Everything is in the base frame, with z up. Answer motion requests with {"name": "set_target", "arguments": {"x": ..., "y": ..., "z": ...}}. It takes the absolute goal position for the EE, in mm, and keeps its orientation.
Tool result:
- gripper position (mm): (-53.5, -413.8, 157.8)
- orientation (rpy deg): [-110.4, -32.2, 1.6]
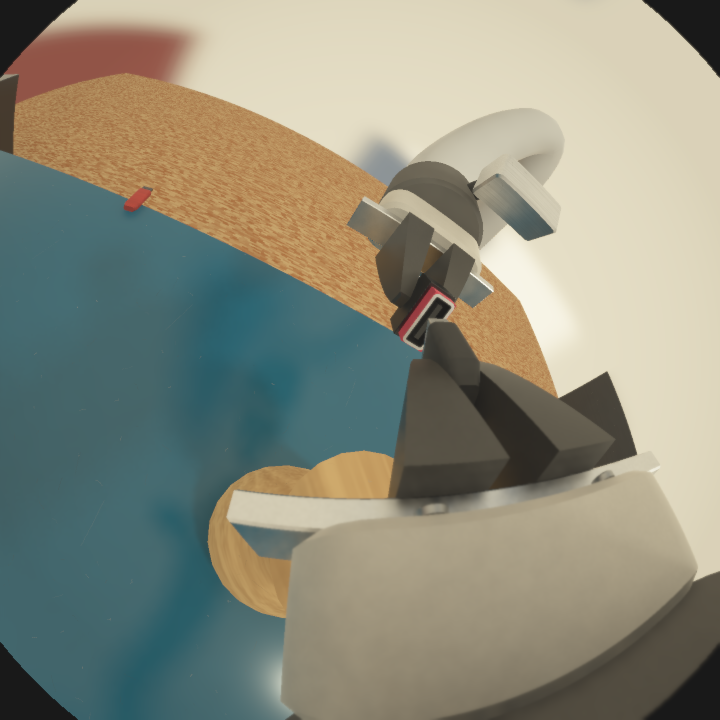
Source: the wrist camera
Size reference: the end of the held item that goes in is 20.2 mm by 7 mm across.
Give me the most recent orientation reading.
[-110.4, -32.2, 1.6]
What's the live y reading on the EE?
-413.8 mm
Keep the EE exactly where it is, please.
{"name": "set_target", "arguments": {"x": -53.5, "y": -413.8, "z": 157.8}}
